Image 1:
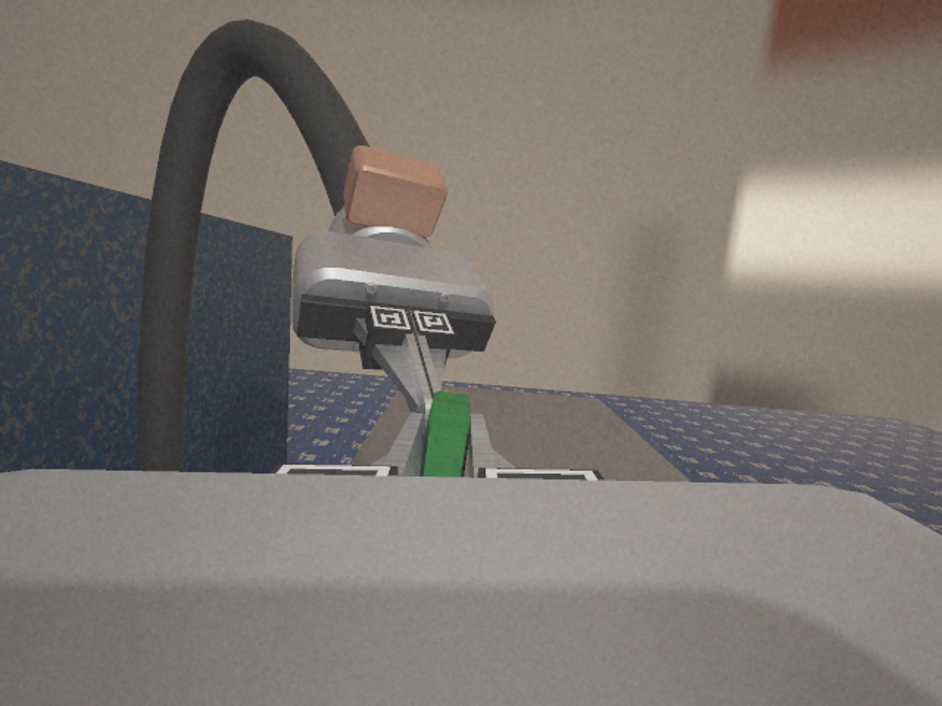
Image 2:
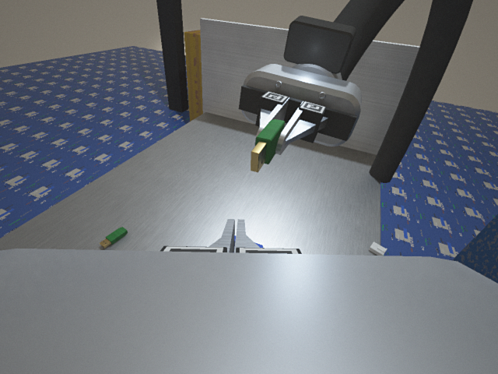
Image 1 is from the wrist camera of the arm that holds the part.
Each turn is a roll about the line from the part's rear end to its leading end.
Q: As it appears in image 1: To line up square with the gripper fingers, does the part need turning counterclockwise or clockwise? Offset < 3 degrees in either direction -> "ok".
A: Counterclockwise
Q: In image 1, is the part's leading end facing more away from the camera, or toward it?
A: Away
